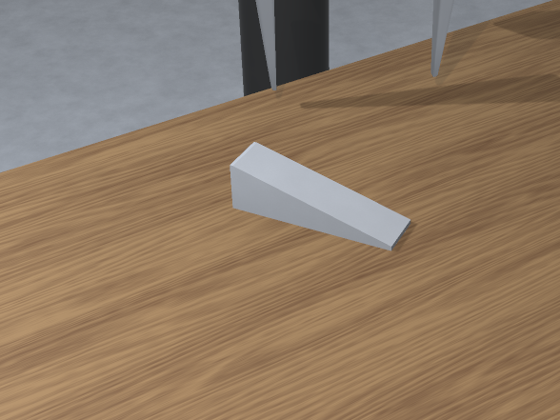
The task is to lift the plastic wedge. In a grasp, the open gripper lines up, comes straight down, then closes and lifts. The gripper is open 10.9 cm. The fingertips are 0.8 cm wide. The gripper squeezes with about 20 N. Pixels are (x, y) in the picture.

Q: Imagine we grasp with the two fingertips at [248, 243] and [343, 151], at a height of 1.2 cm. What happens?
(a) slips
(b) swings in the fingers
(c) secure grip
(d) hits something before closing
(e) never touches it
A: c
